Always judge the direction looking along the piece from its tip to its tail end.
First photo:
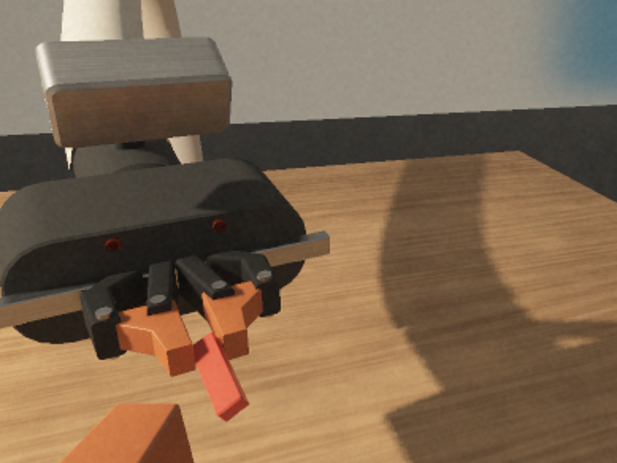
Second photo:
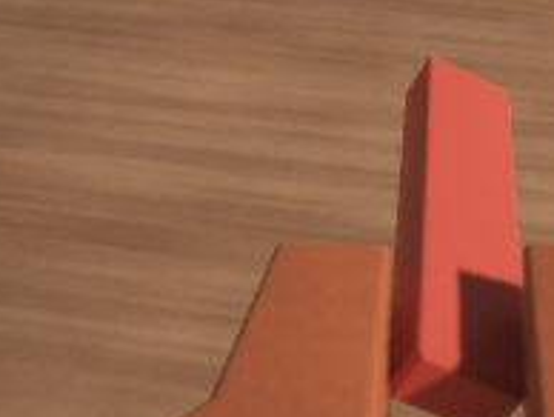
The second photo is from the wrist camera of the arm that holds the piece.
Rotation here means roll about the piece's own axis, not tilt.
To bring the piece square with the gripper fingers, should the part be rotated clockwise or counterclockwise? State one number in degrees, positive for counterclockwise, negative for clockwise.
-29

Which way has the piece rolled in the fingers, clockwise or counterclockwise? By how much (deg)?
29° counterclockwise
